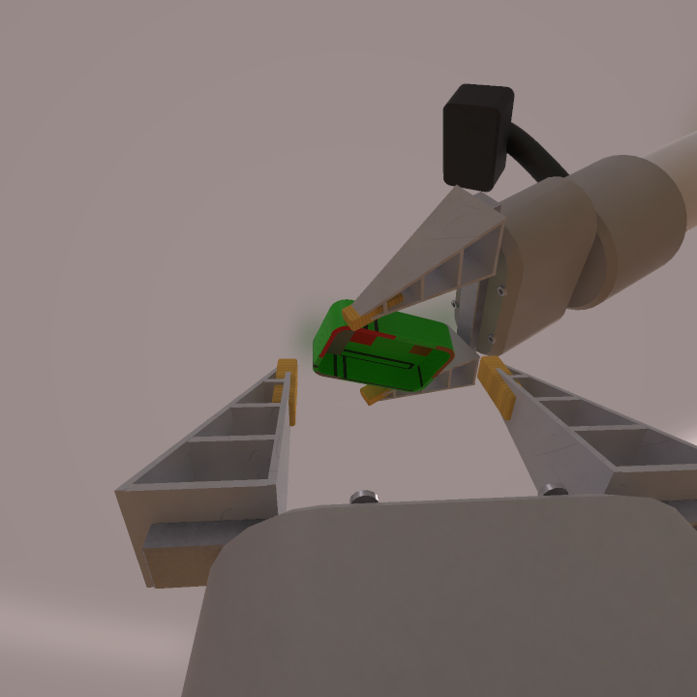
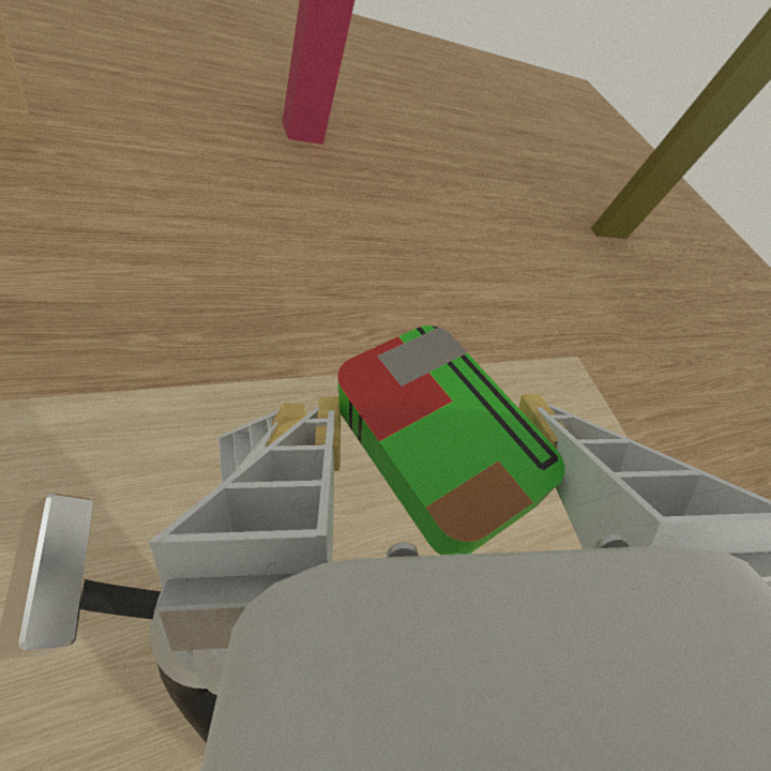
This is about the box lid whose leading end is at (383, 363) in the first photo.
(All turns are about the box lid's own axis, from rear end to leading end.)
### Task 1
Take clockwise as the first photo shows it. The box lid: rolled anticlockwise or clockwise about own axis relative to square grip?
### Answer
clockwise
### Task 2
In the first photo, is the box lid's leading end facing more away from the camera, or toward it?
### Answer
toward
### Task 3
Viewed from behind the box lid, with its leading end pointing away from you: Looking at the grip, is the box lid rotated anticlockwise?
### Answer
yes
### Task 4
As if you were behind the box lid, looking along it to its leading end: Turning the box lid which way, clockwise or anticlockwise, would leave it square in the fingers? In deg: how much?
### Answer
clockwise, 30°
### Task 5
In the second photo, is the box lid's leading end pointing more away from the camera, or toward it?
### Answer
away
